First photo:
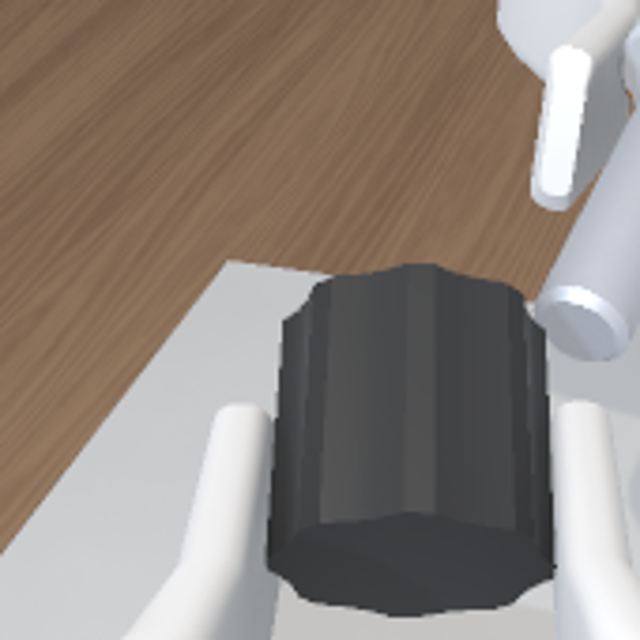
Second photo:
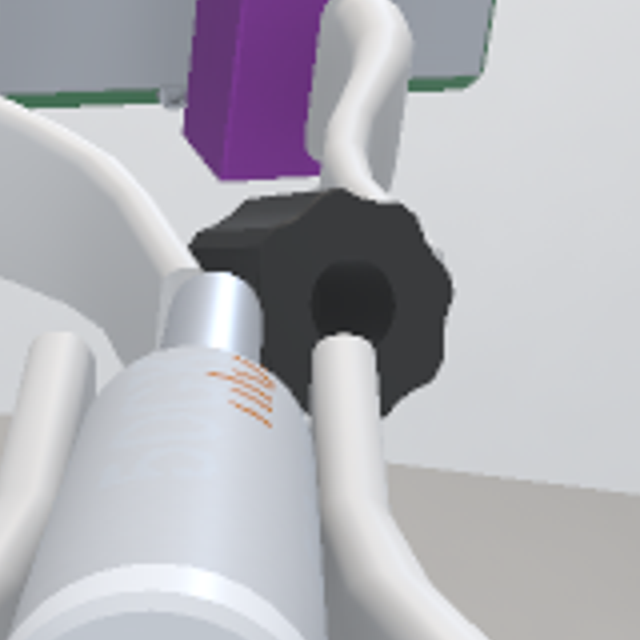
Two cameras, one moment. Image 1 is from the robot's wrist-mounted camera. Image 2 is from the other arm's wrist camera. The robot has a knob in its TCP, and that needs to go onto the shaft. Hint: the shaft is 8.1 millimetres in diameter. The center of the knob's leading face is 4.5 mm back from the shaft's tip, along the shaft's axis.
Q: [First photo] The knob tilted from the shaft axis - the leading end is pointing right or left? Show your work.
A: Leading end at (413, 328)
10 mm back along its center line: (412, 447)
If it were straight, that would be at (358, 421)
The difference has a component of 59.3 px right
At about 13.39 px/mm, that's 59.3 / 13.39 = 4.4 mm
Its tail end leans asin(4.4 / 10) = 26° that way, so its leading end points left
Final answer: Left
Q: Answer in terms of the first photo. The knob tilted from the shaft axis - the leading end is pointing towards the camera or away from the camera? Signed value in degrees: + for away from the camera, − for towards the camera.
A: -7
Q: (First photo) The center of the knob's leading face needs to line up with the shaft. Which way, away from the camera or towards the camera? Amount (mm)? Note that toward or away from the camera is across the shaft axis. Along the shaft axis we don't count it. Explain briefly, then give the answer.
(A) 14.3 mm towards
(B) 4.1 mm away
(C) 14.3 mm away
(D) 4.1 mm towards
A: The first photo: leading end at (413, 328), shaft at (577, 331)
The second photo: leading end at (353, 305), shaft at (215, 314)
Let g be the gap along the axis, d the offset away from the first photo's camera, and s the offset to the right in the first photo
s ≈ -11.5 mm
In the first photo it looks 5.6 mm out along the axis: 0.77 g + 0.64 d + 0.04 s = 5.6
In the second photo it looks 2.5 mm out along the axis: 0.28 g - 0.86 d - 0.42 s = 2.5
Solving: g = 4.4 mm, d = 4.1 mm
Final answer: D
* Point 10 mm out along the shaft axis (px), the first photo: (532, 426)
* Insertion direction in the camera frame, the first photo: [0.42, -0.55, 0.73]
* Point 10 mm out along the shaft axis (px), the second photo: (219, 284)
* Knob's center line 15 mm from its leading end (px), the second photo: (287, 302)
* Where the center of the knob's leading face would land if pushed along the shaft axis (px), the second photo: (355, 319)
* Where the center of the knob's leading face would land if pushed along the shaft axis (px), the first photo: (436, 289)
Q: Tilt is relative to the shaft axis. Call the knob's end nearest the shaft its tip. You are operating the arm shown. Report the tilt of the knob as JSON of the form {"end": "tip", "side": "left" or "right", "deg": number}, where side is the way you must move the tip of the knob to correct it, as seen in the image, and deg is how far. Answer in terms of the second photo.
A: {"end": "tip", "side": "left", "deg": 23}
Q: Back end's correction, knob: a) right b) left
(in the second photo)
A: a
